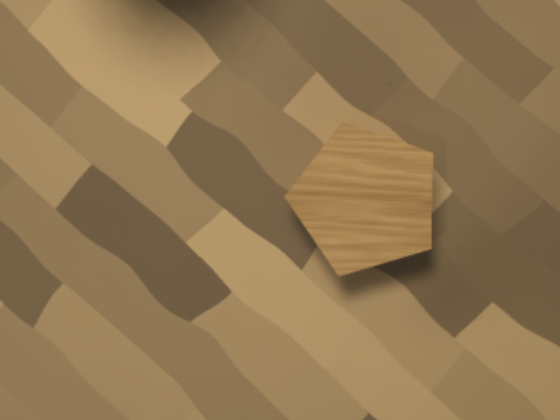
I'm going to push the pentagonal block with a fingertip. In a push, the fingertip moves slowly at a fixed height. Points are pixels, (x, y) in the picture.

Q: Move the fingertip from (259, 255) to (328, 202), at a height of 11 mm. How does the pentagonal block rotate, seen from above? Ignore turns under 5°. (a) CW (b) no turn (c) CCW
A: a

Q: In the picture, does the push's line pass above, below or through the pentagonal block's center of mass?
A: Above it

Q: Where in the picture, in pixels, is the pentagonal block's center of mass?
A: (365, 199)

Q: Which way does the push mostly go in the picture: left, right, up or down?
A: right
